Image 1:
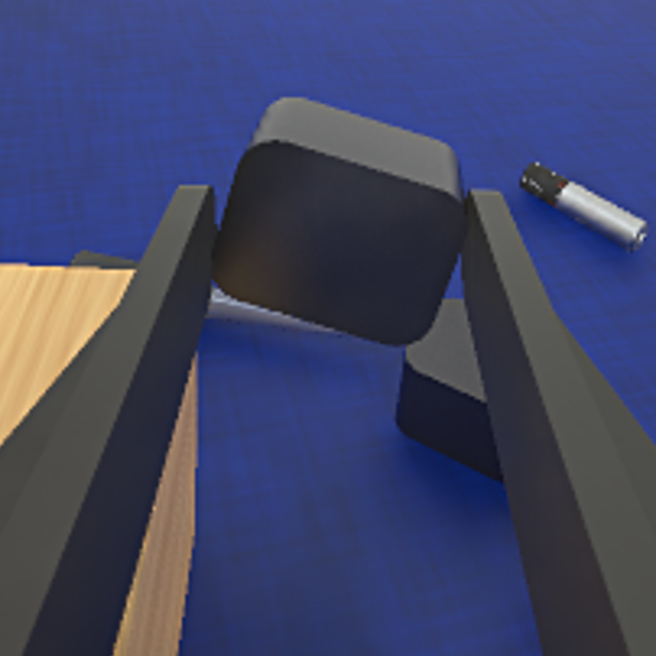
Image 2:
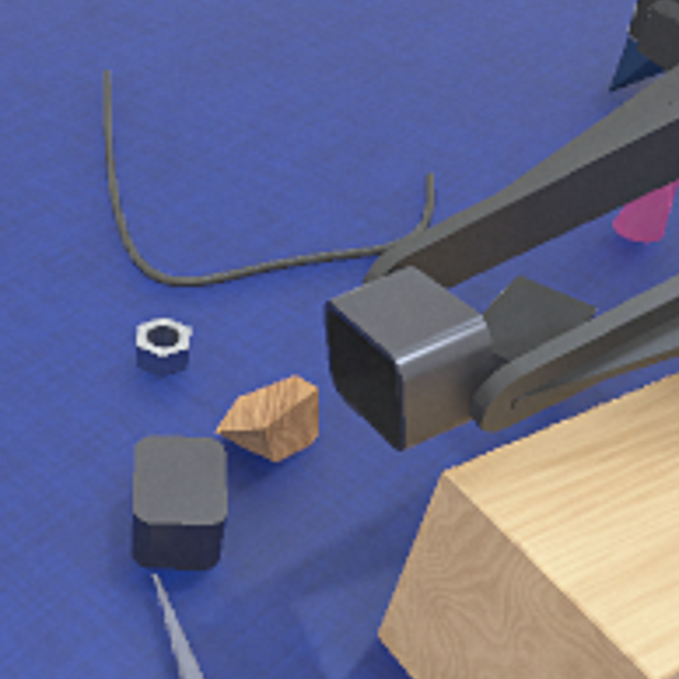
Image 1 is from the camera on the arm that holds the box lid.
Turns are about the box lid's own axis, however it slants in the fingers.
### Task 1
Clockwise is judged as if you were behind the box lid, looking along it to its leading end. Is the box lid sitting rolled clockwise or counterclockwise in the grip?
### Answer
clockwise
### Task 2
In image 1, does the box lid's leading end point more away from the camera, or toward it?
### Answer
away
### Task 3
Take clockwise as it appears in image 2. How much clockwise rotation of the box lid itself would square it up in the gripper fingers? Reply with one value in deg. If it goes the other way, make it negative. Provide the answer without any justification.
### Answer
15.6
